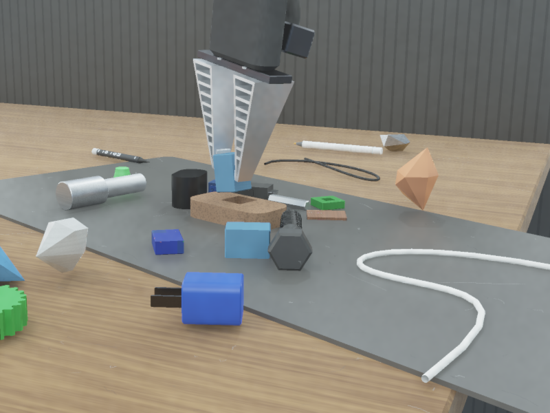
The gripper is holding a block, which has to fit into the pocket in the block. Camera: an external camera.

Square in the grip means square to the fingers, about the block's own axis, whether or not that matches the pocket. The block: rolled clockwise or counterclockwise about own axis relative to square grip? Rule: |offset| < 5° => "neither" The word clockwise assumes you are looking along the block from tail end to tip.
Counterclockwise
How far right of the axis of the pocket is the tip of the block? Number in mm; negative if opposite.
-4.2
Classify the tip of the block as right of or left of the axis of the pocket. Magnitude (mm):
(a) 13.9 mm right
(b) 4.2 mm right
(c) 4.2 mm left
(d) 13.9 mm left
c
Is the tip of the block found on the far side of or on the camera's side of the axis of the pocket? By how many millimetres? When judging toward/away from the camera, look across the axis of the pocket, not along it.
Hard to tell from this view: probably between 11.0 mm to the camera's side and 4.0 mm to the far side. A closer look or another angle would help.
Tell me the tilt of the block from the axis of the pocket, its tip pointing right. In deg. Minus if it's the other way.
+6
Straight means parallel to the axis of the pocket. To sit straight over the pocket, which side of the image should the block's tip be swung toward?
Left
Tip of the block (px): (234, 190)
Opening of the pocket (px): (239, 199)
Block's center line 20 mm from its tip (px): (231, 166)
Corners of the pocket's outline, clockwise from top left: (220, 199), (238, 195), (257, 199), (240, 204)
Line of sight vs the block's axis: 85°
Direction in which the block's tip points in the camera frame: [0.10, 0.99, 0.12]
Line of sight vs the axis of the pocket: 77°
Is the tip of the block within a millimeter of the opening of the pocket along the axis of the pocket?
No
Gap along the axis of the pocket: 7.0 mm
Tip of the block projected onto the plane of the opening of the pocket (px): (234, 199)
